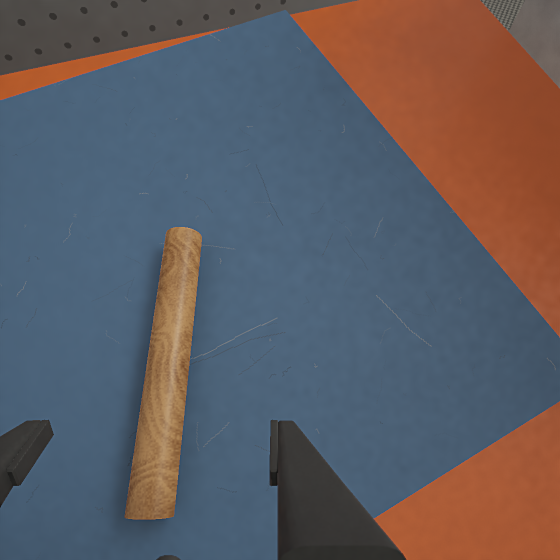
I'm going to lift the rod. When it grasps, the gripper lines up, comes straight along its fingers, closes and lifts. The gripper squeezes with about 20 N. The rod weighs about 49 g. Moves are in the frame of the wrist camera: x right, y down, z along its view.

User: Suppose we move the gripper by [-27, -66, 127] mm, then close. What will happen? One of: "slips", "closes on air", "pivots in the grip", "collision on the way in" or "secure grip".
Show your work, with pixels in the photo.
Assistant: Open fingertips: [125, 247] and [233, 247]
Their height above the table: 33 mm
Way in: clear.
Between the pads: nothing. They close 7 mm to the side of it.
Answer: closes on air
